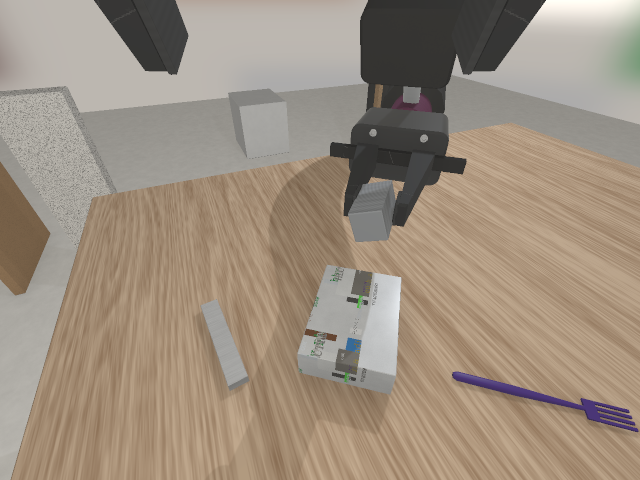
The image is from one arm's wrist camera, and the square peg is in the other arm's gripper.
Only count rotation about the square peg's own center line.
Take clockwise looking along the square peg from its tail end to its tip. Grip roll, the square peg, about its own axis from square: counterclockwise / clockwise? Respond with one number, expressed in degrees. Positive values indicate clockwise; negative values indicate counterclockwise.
+18
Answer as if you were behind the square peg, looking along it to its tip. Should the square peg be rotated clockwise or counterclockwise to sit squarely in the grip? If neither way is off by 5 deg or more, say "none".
counterclockwise
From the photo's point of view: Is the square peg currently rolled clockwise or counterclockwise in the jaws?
counterclockwise
